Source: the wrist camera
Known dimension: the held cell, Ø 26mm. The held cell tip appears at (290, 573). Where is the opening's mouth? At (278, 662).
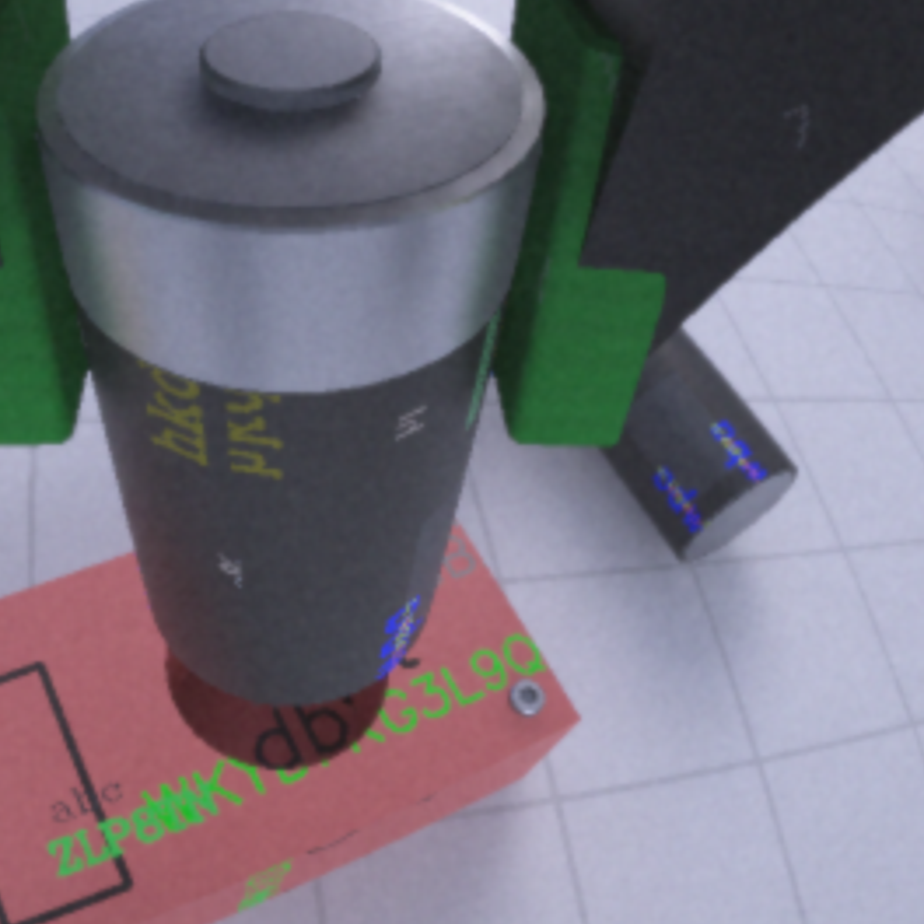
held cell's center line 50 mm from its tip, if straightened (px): (390, 77)
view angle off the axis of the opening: 25°

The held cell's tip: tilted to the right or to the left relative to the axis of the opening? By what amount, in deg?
right, 6°

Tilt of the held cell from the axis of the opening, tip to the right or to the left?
right
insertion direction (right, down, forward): [-0.10, 0.53, 0.84]
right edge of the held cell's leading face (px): (432, 596)

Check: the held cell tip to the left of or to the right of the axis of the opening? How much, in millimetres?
left, 1 mm

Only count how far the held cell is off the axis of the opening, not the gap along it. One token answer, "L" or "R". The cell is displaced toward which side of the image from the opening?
L
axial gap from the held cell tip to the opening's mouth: 31 mm

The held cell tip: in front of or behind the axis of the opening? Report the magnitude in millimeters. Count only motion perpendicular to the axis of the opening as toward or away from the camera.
in front, 6 mm

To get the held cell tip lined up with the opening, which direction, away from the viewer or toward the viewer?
away
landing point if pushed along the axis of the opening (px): (264, 702)
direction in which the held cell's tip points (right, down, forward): [0.00, 0.54, 0.84]
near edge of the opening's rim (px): (256, 767)
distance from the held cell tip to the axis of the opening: 6 mm
